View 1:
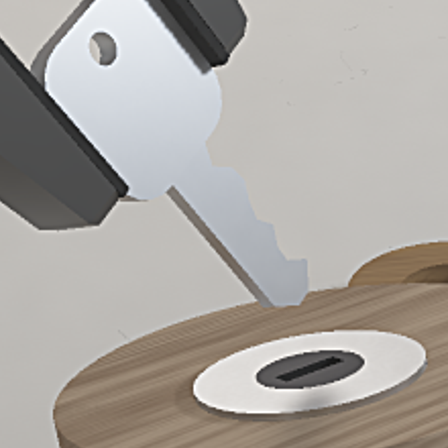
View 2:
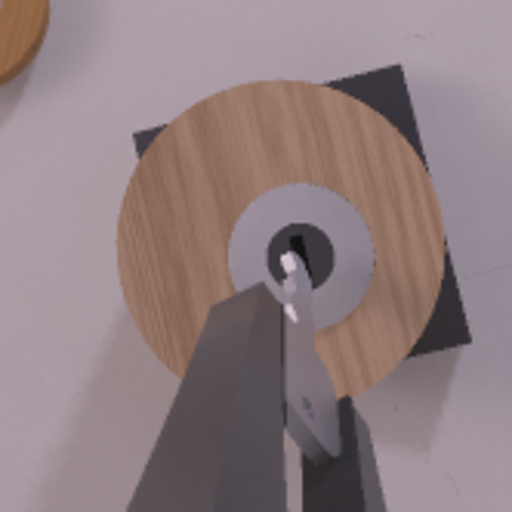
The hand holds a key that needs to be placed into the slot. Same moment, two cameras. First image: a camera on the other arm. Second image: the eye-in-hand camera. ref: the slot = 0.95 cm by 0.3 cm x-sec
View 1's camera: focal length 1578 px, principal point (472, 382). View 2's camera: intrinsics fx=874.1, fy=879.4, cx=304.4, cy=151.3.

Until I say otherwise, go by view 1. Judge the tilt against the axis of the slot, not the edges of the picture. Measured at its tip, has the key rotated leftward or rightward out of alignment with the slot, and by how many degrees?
Rightward, 26°
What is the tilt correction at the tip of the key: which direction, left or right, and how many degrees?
Left, 26°
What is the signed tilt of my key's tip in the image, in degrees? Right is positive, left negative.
26°
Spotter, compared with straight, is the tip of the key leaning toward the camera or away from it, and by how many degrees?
Away from the camera, 16°
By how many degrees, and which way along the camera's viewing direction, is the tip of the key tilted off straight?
16° away from the camera
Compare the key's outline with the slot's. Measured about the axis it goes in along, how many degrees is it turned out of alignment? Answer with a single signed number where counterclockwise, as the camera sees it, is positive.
+15 degrees
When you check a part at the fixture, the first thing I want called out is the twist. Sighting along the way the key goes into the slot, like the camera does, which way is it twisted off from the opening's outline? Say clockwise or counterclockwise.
counterclockwise
